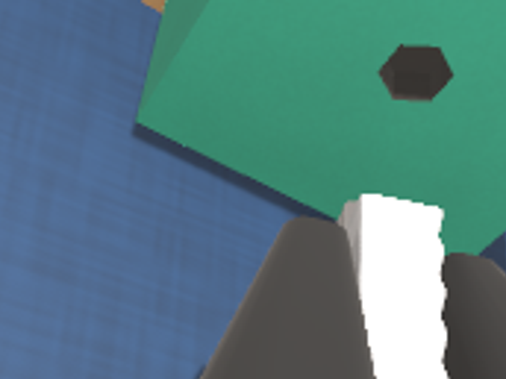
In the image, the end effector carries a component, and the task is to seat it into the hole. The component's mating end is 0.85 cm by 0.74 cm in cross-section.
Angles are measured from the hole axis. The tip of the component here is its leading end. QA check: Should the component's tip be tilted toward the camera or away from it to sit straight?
The tip should be tilted 4° away from the camera.
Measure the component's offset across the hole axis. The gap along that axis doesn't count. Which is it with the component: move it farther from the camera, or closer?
Move it closer to the camera, 1 mm.
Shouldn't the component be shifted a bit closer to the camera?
Yes
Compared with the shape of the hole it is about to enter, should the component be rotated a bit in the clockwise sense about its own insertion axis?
Yes
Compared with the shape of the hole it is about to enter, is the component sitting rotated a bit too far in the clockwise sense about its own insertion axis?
No
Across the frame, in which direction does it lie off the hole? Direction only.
left
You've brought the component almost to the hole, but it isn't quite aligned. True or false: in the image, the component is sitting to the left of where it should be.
True
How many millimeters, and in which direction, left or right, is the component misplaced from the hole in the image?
5 mm, left
